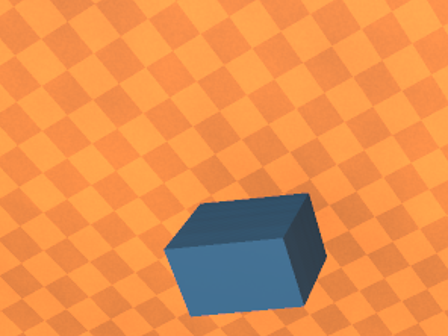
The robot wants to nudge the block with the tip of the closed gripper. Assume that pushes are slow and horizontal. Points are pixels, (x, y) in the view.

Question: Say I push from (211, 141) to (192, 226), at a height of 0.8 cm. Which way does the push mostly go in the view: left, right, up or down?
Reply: down

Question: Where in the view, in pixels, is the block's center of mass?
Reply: (250, 253)

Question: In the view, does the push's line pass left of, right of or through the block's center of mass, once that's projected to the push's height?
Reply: Left of it

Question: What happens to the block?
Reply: It slides, and turns counterclockwise by about 30° (seen from above).
